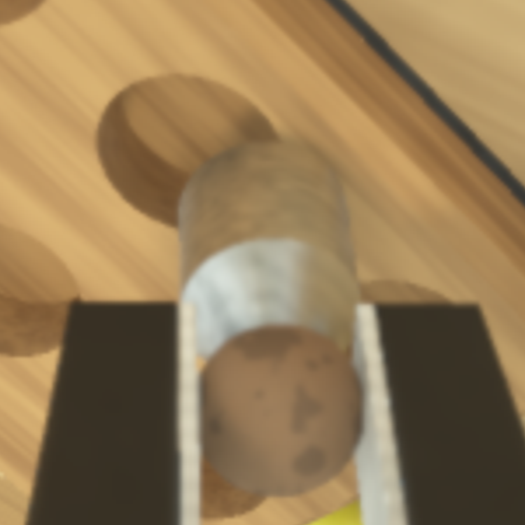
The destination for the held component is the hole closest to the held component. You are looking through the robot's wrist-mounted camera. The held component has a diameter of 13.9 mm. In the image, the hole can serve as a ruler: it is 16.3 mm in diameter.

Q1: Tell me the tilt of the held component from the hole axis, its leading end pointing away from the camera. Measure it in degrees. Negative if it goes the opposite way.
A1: 7
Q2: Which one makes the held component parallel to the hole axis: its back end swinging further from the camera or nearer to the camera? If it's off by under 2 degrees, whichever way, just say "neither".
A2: further
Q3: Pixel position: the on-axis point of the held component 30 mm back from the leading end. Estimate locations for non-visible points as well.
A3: (282, 456)
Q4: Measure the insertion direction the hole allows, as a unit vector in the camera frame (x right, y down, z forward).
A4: [0.23, -0.60, 0.76]
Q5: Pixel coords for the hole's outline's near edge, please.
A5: (215, 81)
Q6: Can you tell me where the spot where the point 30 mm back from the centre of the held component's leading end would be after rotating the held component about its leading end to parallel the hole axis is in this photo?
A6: (176, 467)
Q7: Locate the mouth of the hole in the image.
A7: (189, 155)
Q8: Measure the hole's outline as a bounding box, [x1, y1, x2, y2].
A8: [96, 74, 285, 232]
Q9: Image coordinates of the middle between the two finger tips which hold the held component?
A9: (273, 353)
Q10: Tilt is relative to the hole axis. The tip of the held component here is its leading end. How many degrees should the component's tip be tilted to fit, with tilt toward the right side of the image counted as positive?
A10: 13°
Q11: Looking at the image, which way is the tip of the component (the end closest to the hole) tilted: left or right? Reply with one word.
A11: left
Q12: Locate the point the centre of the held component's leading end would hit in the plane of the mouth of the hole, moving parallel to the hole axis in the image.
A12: (269, 189)
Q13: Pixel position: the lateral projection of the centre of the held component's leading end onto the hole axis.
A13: (182, 175)
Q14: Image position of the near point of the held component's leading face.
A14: (284, 145)
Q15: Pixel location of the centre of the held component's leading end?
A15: (262, 209)
